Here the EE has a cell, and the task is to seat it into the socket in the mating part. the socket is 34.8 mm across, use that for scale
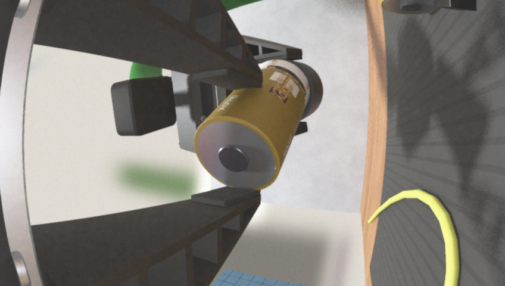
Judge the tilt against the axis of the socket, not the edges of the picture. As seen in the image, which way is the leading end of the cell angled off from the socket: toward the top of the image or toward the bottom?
top

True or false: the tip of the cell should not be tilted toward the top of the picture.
True
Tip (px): (279, 88)
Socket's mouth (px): (281, 92)
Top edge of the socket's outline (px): (276, 62)
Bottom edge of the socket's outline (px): (285, 123)
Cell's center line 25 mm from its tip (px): (265, 110)
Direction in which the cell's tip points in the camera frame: [0.35, -0.55, 0.76]
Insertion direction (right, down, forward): [0.44, -0.21, 0.87]
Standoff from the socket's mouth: 6.1 mm
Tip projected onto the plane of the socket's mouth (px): (283, 88)
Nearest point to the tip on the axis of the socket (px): (277, 93)
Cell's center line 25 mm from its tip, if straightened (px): (260, 91)
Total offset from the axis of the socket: 2.9 mm
